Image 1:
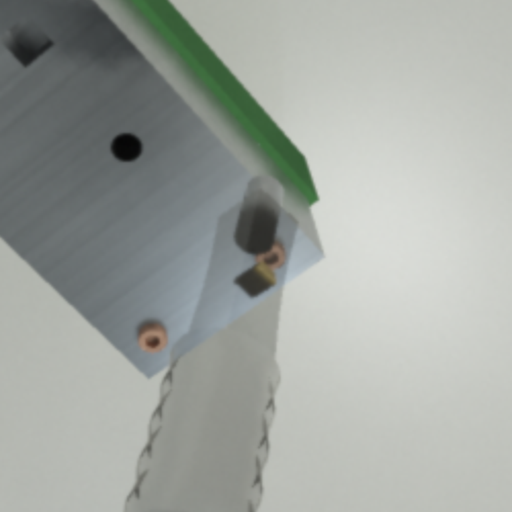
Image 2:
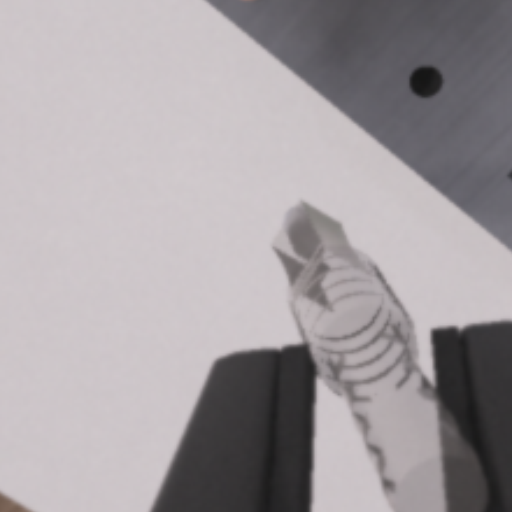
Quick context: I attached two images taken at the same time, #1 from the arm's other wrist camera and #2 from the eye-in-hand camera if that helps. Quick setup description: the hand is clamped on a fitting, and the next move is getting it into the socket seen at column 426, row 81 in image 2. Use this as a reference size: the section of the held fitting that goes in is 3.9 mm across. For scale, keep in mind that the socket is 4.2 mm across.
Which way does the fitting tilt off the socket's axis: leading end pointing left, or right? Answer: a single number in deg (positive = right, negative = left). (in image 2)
-11.5
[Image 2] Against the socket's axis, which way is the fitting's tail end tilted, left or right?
right
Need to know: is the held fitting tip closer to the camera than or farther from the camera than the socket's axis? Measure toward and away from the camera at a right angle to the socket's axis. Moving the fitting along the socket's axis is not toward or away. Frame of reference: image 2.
farther
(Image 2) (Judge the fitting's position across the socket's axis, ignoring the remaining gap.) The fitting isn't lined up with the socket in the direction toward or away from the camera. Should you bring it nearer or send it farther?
Nearer
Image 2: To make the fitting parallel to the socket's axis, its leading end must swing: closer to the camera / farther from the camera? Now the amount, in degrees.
closer, 11.7 degrees
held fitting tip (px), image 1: x=265, y=189
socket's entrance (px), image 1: x=126, y=147
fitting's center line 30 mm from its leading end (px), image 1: x=209, y=432
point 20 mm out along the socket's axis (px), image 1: x=117, y=226
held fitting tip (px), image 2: x=299, y=221
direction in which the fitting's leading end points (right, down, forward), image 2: [-0.14, -0.30, 0.94]
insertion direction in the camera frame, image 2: [0.06, -0.49, 0.87]
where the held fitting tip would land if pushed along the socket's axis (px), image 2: x=310, y=140
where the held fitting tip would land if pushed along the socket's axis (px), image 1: x=247, y=106
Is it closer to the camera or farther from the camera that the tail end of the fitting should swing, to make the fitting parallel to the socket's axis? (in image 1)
closer
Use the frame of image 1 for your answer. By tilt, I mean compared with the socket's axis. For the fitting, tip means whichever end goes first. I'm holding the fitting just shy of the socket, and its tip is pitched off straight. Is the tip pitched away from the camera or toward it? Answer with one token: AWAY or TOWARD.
TOWARD
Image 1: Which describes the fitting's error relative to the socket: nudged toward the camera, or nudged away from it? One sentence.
It's nudged toward the camera.
